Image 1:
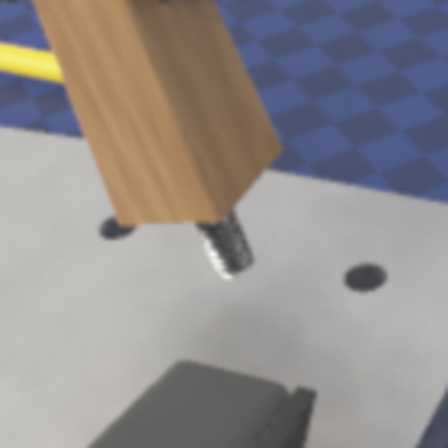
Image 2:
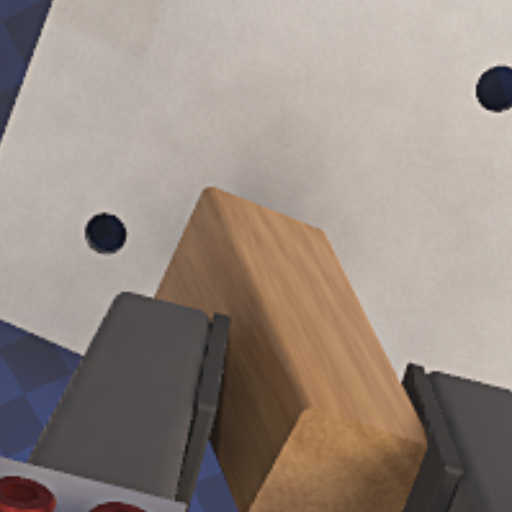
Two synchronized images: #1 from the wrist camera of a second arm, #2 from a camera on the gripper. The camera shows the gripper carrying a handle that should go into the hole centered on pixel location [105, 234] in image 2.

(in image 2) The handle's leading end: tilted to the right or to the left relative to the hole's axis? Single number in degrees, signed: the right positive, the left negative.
-12

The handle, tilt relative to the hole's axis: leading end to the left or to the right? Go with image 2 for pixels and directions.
left

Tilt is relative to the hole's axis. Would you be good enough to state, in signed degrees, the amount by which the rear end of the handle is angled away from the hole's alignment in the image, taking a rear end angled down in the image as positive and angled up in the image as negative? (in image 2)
+7°

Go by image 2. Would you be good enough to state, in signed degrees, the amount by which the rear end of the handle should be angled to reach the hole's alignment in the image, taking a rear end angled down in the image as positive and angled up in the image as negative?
-7°

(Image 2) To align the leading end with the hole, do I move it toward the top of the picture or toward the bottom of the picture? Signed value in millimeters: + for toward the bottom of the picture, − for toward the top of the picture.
1.9

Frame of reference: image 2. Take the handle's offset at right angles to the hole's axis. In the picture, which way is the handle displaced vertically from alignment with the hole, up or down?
Up
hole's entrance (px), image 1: (365, 277)
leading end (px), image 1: (235, 266)
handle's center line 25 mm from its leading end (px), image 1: (187, 153)
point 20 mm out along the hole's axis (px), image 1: (355, 193)
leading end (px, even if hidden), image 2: (223, 234)
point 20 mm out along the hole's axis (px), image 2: (88, 258)
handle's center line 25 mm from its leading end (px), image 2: (246, 284)
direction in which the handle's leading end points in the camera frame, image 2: [-0.14, -0.46, 0.88]
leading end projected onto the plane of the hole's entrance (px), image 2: (224, 226)
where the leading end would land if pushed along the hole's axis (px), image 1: (241, 294)
